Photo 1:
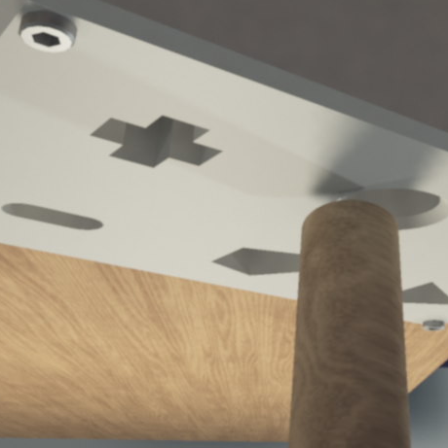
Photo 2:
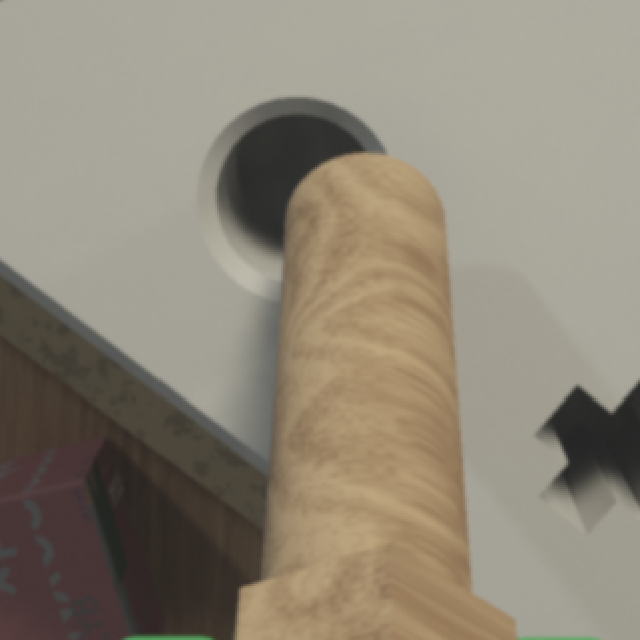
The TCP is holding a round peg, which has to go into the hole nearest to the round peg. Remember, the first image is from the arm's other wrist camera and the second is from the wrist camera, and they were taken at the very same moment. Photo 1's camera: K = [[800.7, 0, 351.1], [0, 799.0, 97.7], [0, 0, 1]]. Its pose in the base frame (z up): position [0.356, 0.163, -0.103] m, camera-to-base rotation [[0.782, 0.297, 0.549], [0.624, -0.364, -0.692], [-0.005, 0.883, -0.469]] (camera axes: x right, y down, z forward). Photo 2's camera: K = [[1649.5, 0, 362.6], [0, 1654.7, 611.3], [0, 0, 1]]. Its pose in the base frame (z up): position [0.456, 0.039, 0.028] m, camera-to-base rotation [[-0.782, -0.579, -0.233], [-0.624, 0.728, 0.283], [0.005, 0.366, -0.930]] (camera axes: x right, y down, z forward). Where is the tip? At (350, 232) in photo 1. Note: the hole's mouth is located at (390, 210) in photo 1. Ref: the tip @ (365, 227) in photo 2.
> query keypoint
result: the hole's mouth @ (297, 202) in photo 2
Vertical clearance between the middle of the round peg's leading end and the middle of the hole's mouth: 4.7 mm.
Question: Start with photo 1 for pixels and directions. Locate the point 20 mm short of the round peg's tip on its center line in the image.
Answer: (349, 333)

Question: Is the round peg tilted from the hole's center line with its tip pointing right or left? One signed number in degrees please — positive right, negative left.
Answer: -1

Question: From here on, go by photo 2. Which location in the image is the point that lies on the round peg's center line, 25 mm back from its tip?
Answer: (365, 363)

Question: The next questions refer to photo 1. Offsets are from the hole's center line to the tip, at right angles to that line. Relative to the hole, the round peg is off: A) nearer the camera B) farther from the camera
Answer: A

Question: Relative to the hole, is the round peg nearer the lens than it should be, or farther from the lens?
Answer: Nearer

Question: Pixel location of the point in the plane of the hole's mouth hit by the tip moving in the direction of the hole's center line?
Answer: (350, 206)

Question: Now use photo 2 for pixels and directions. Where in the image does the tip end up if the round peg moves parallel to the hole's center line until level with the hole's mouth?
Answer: (365, 221)

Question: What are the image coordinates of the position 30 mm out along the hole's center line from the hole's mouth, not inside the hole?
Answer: (287, 248)

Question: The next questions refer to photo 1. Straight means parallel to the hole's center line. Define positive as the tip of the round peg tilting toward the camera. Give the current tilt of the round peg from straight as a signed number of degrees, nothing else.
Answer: -21

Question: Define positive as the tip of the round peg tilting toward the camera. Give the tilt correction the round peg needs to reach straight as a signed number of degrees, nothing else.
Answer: 21

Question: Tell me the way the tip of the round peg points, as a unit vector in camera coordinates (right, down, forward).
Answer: [0.00, -0.65, 0.76]

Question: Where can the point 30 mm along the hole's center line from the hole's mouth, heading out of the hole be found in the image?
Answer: (394, 388)

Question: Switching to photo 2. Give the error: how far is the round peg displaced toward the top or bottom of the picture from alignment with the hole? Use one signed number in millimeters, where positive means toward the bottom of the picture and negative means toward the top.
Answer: +2 mm

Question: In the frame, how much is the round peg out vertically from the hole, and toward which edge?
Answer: 2 mm, toward the bottom edge

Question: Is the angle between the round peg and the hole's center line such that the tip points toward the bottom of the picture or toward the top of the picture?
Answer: Up

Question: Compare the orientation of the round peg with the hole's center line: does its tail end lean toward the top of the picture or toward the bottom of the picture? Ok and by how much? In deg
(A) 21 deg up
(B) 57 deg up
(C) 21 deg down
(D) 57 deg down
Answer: C
